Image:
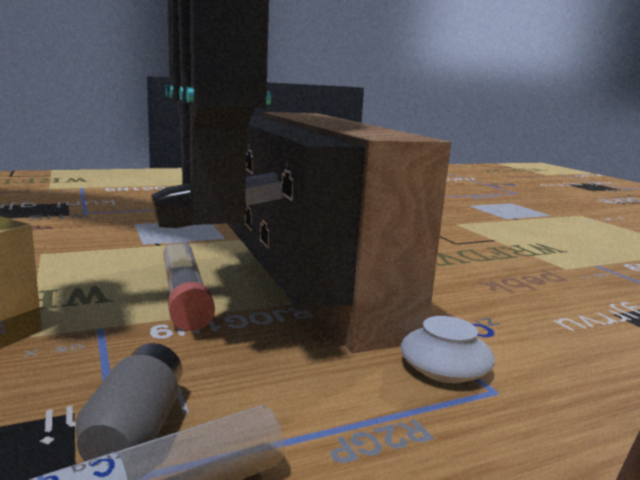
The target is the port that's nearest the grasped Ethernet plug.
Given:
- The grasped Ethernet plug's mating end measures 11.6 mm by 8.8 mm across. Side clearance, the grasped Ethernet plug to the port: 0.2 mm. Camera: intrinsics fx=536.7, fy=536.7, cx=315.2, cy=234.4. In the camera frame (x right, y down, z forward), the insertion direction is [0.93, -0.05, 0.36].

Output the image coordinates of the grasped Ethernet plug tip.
(277, 187)
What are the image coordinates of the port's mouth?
(287, 186)
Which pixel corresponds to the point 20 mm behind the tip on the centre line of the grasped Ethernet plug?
(227, 196)
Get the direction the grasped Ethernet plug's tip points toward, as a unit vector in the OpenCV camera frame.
[0.92, -0.21, 0.33]
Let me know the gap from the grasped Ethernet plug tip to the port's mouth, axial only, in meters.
0.004
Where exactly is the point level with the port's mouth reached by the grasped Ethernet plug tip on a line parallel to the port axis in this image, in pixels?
(286, 186)
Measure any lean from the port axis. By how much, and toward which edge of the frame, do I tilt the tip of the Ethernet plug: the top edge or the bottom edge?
9° toward the bottom edge
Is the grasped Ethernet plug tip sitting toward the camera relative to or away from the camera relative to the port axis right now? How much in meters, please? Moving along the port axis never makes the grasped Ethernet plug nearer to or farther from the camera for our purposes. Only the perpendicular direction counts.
0.000 m
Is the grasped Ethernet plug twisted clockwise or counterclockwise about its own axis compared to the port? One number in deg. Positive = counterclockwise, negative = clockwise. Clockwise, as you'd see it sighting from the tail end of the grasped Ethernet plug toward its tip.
1
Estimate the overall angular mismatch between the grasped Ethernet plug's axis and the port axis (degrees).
9
